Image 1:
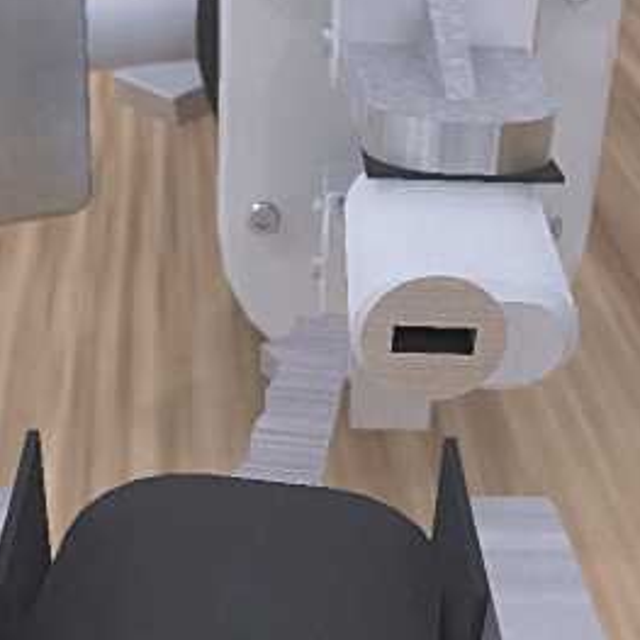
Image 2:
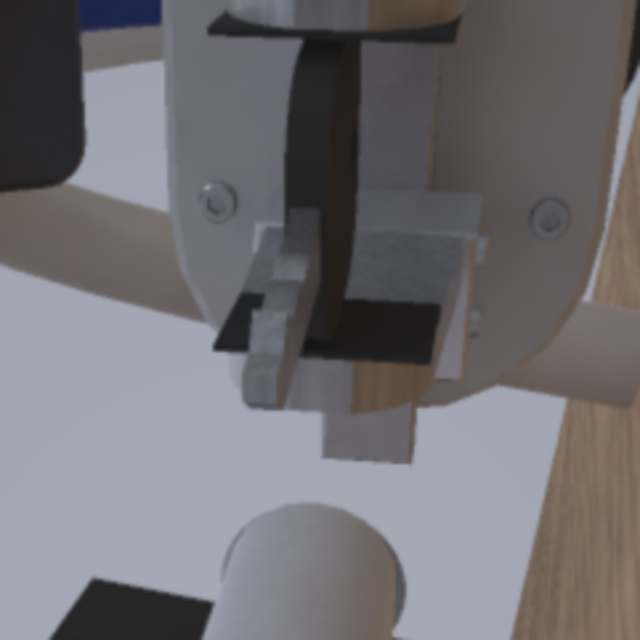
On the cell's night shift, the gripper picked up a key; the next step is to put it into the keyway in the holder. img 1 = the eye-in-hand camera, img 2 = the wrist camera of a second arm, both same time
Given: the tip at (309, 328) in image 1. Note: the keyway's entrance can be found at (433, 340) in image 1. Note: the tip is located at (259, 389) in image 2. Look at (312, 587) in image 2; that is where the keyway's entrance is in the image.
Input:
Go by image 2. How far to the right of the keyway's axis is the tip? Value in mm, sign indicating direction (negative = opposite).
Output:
-8
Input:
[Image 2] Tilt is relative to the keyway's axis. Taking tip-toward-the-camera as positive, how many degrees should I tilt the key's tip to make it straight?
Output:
6.7 degrees
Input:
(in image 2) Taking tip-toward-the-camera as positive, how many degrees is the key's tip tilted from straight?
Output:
-6.7 degrees
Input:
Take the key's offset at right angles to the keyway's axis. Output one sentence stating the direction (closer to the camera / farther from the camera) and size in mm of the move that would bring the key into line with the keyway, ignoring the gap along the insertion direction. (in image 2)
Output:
Move it 10 mm farther from the camera.
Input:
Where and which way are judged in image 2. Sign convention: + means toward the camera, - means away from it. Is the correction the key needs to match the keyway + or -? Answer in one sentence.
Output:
The correction is -.
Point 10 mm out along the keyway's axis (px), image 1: (442, 403)
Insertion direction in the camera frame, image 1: [0.05, -0.59, 0.81]
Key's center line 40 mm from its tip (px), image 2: (332, 155)
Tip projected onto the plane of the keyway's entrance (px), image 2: (241, 434)
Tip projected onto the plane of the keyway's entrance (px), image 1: (309, 287)
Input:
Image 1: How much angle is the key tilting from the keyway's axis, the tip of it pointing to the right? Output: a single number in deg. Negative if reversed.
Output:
6.9
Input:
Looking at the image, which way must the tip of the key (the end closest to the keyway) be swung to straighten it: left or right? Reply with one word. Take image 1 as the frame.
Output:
left
